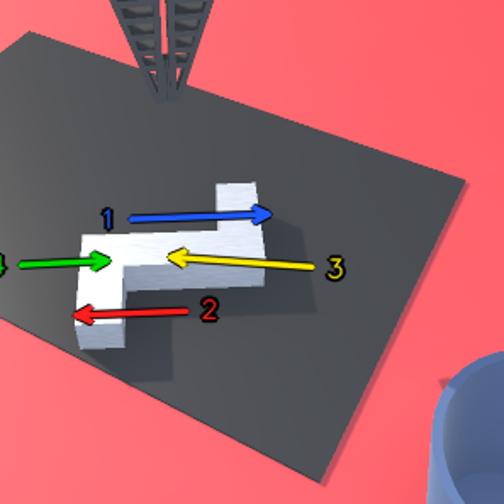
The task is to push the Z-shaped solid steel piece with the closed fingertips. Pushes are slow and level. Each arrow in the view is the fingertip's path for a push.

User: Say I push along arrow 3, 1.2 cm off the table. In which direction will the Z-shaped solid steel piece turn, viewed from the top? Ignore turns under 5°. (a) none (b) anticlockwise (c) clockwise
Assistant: a
